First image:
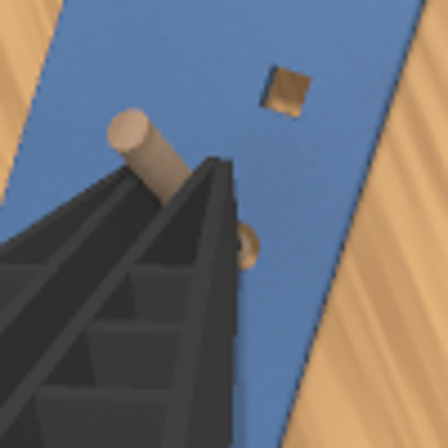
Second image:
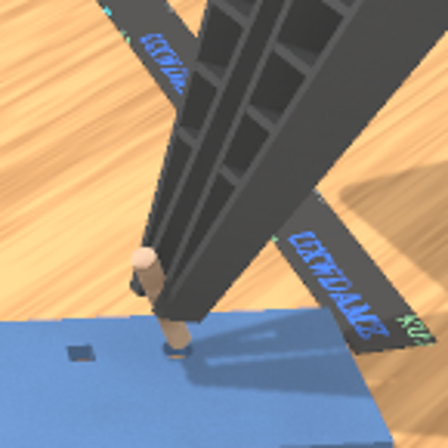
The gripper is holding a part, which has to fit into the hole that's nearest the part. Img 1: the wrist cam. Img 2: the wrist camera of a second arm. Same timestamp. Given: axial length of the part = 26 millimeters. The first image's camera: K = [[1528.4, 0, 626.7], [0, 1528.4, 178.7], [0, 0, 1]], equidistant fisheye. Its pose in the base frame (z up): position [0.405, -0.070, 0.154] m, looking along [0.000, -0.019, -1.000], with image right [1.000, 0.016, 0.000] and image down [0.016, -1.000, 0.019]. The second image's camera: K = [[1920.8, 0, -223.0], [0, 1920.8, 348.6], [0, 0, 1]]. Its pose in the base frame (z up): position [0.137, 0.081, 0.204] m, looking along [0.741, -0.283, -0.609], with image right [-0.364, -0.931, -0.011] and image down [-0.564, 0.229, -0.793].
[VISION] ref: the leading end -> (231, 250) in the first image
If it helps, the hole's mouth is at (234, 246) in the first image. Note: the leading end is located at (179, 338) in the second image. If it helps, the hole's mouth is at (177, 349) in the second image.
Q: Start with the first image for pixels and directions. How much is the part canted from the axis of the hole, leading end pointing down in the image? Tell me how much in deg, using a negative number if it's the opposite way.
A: 29

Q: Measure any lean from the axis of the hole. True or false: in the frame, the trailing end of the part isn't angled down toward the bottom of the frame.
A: True

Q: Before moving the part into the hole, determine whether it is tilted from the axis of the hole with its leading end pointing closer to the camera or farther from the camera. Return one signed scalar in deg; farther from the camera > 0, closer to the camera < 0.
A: -1

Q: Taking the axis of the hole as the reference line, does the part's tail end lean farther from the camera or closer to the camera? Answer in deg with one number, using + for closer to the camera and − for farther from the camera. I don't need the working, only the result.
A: -1

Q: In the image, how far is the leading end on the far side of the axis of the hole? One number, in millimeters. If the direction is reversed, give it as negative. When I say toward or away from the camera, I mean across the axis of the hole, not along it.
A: -0.2
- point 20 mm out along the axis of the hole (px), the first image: (180, 260)
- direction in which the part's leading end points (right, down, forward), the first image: [0.14, 0.45, 0.88]
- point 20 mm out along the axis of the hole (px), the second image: (191, 255)
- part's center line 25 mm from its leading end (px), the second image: (145, 262)
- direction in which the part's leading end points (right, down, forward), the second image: [0.39, 0.51, 0.77]
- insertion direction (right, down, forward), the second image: [0.01, 0.79, 0.61]
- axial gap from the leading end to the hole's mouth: 2.0 mm
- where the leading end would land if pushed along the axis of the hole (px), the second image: (177, 347)
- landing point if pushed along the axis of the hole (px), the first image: (236, 248)

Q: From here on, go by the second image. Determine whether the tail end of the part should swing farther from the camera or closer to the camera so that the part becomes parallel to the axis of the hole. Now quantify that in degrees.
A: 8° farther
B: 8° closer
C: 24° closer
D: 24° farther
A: D

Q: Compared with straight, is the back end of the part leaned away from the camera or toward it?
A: Toward the camera
